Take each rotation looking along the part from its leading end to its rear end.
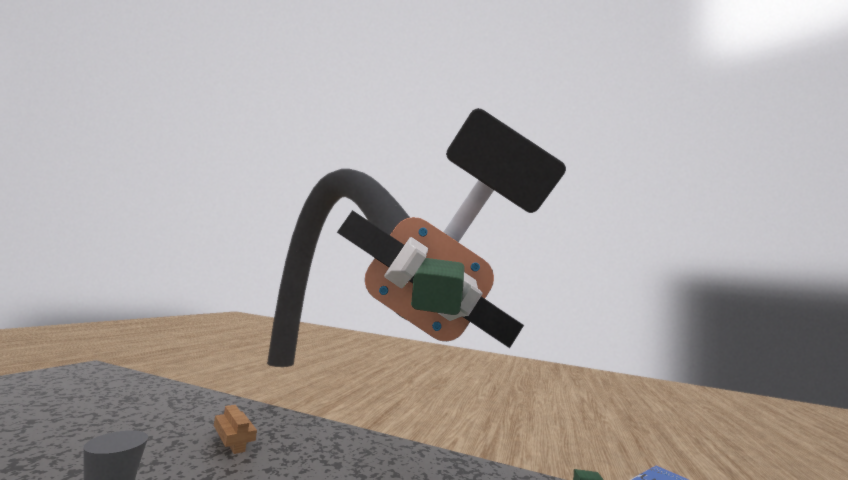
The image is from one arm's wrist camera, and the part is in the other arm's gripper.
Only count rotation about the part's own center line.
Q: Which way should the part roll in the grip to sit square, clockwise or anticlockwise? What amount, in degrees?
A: 27° clockwise
